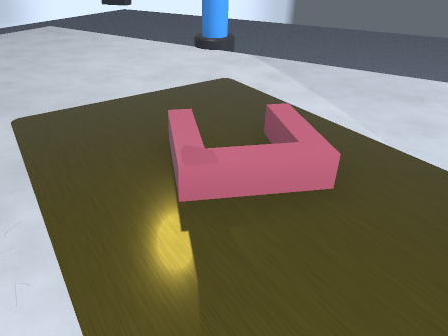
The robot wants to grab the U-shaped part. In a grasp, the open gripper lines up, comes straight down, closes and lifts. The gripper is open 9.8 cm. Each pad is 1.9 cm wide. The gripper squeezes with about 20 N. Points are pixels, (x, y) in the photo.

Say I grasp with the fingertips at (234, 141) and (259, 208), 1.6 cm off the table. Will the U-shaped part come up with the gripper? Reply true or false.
true
